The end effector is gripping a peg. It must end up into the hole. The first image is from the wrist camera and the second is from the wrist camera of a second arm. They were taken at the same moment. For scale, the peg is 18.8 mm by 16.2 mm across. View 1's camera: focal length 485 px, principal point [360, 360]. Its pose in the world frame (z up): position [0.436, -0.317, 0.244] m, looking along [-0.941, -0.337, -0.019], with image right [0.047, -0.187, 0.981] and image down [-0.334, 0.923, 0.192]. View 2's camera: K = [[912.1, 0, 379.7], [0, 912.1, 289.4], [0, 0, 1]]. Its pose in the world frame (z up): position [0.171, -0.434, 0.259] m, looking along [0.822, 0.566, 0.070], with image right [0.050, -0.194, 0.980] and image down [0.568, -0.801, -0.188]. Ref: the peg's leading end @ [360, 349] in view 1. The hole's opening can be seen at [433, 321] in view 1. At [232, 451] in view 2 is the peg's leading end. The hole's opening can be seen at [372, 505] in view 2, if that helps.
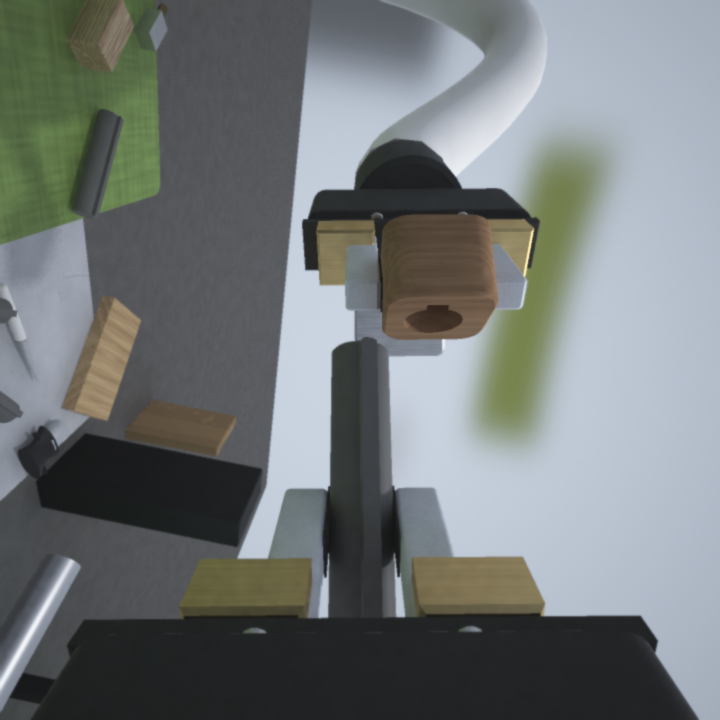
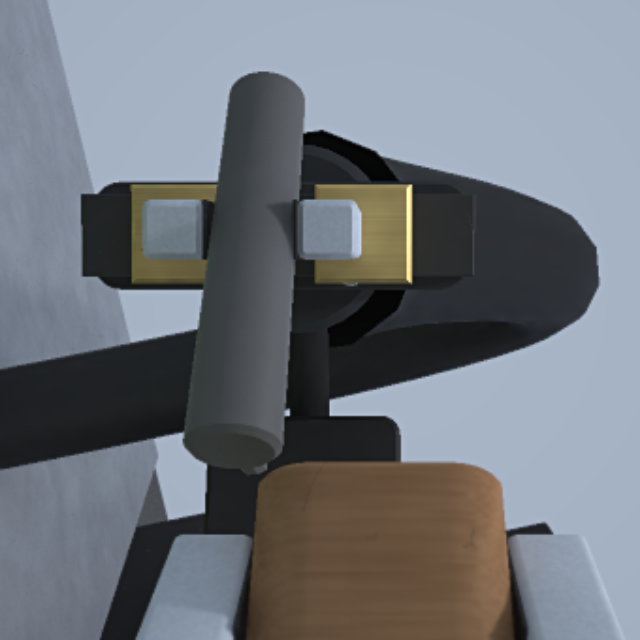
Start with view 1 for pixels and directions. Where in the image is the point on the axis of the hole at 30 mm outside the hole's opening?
[438, 414]
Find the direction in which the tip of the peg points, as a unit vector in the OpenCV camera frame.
[-0.01, -0.94, 0.33]
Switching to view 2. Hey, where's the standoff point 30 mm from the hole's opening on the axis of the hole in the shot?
[373, 330]
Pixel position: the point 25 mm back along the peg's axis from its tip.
[245, 322]
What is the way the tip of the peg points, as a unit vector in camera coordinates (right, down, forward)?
[0.00, 0.82, -0.57]
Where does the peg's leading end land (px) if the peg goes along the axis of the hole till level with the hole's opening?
[224, 531]
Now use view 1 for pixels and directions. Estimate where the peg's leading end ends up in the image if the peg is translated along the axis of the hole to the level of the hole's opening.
[359, 307]
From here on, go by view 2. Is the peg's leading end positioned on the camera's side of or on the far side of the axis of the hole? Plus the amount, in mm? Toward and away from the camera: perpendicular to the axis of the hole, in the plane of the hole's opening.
12.9 mm to the far side
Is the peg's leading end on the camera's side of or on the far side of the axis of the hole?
Far side
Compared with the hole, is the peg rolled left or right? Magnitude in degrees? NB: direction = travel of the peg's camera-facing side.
13.4° left
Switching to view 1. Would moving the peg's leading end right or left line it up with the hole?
Right
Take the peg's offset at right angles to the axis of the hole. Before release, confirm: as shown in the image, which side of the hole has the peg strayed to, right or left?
Left
